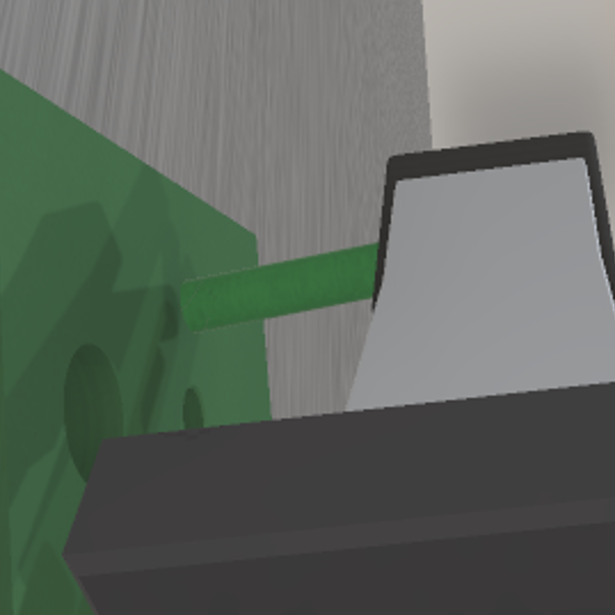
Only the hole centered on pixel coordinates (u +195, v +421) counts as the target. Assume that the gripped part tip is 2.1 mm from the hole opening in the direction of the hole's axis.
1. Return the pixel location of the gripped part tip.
[190, 307]
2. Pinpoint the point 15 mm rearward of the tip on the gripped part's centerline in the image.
[310, 283]
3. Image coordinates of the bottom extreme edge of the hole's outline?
[199, 455]
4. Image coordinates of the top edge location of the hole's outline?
[192, 387]
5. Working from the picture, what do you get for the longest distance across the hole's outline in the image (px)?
68
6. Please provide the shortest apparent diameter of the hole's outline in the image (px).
22
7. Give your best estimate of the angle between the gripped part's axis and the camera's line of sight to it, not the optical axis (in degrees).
72
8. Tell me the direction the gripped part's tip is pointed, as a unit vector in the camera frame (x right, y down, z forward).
[-0.98, 0.20, 0.06]
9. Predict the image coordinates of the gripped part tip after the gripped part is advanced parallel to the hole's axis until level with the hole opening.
[173, 309]
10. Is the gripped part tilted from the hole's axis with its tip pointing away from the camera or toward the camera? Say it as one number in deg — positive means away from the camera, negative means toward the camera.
1
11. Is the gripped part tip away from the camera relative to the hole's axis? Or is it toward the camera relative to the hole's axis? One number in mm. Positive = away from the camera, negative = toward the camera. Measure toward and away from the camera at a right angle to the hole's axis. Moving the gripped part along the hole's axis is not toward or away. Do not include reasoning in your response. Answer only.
-3.7
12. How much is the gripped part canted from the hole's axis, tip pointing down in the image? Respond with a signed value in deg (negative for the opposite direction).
4
